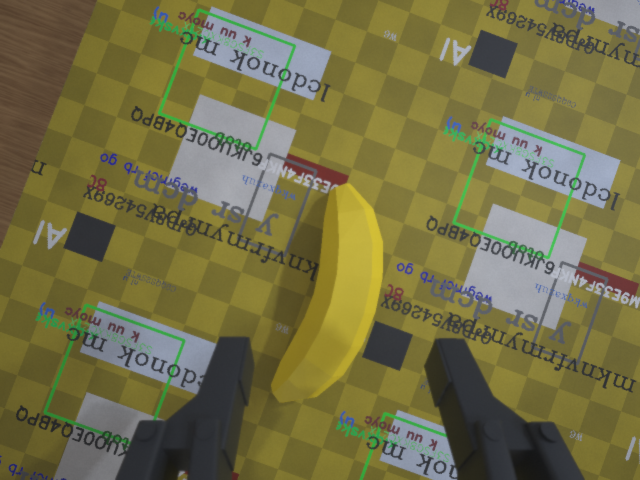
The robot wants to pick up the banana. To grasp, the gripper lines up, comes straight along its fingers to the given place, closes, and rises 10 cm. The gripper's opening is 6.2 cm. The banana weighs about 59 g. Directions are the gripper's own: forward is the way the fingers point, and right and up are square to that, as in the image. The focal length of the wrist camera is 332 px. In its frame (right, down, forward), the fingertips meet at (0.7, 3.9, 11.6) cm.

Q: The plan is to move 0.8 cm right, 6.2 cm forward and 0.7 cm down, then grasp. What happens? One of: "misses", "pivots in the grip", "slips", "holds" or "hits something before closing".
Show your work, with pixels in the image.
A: Open fingertips: (287, 250) and (408, 251)
Their height above the table: 1.3 cm
Way in: clear.
The fingers overlap it by 2.7 cm from their tips.
Width at the pads: 3.2 cm
Once gripped, the pads press on it about 5° from head-on.
Weight: about 59 g
Center of mass: (336, 300)
The pads can hold that.
Answer: holds
